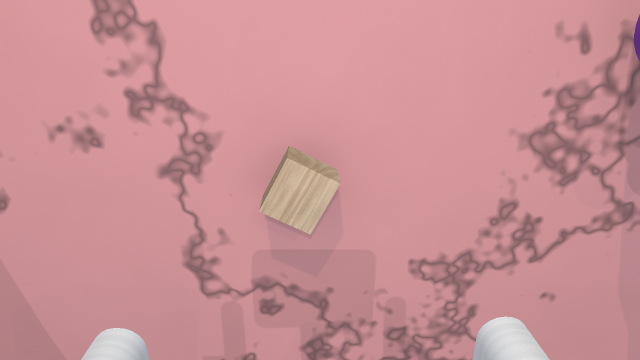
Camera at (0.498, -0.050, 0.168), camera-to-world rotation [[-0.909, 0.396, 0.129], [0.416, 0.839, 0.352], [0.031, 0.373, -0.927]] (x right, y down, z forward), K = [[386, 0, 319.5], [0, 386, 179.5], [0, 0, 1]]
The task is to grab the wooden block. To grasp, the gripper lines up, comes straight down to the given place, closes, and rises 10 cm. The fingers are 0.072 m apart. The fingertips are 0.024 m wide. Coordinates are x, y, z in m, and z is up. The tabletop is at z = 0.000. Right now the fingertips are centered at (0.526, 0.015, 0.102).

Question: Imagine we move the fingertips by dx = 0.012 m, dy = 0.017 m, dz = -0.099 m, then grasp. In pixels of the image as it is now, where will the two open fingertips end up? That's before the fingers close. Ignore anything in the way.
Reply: (227, 229) and (376, 225)

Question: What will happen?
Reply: It slips out as the fingers close.
